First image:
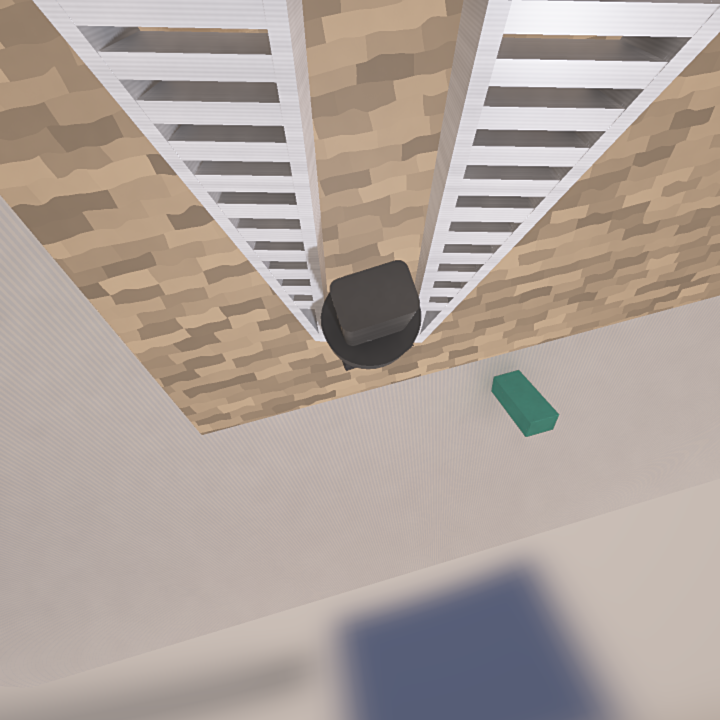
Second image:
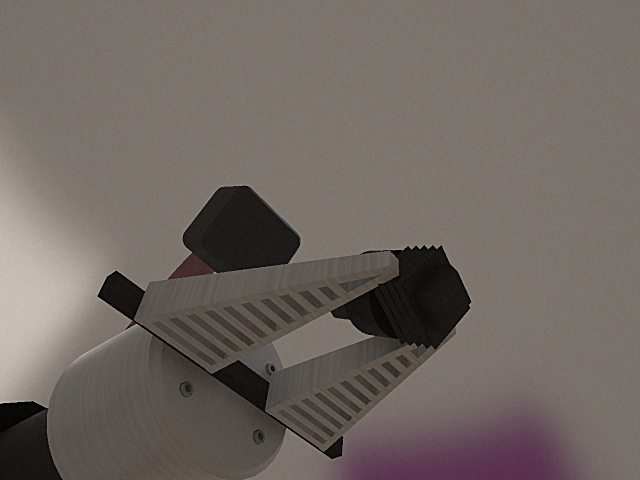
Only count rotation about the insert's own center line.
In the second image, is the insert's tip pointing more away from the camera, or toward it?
toward

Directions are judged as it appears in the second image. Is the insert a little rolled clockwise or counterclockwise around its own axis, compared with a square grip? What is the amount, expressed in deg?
19 degrees clockwise
